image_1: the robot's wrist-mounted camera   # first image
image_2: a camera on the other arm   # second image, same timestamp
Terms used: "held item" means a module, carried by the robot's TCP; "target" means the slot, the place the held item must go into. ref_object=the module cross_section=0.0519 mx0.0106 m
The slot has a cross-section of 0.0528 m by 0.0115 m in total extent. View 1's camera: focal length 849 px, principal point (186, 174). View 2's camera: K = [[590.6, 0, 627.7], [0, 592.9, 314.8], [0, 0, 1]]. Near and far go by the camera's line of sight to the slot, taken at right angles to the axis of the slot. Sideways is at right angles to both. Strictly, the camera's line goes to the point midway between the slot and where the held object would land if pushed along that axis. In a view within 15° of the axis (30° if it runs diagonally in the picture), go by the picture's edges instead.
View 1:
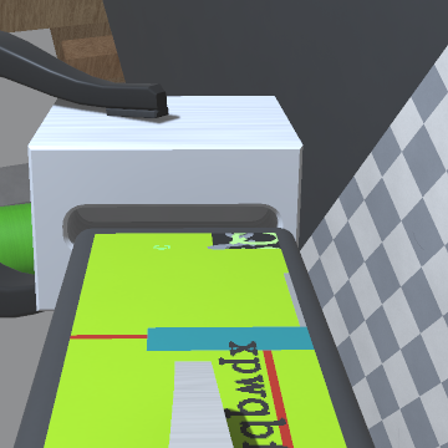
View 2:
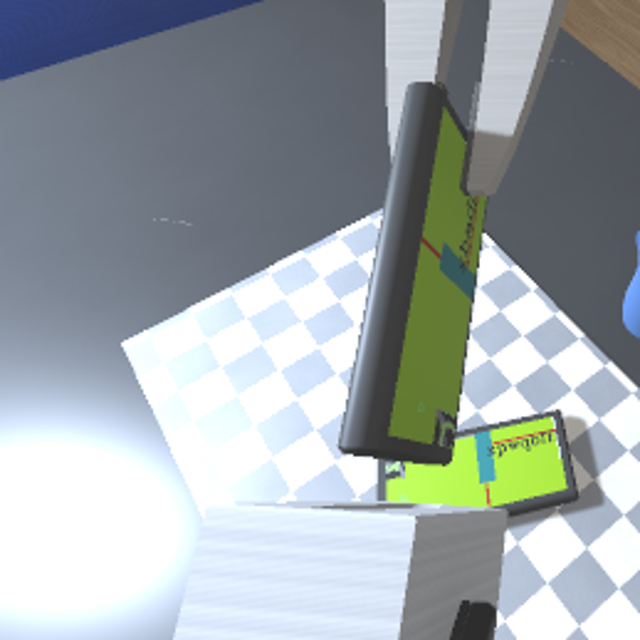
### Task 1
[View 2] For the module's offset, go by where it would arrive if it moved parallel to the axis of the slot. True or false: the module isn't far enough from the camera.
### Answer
False

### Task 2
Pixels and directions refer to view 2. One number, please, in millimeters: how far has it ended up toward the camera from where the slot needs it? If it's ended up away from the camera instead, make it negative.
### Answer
-2.6 mm

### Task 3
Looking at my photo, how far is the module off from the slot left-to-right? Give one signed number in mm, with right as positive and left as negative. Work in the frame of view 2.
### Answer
+1.2 mm

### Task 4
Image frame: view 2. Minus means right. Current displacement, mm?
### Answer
-1.2 mm

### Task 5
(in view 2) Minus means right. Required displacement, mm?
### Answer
1.2 mm
